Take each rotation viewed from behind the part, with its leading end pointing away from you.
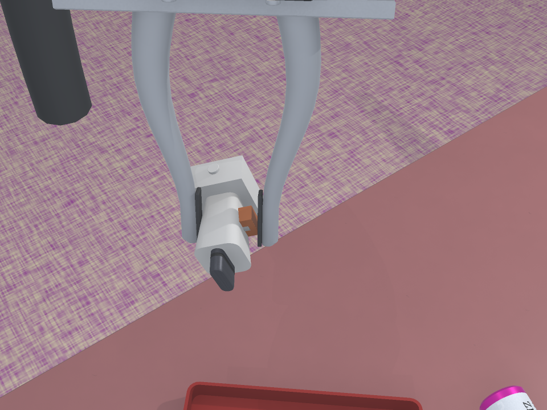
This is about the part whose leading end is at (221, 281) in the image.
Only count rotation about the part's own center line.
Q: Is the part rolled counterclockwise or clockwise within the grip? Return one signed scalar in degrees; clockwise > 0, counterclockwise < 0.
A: 17
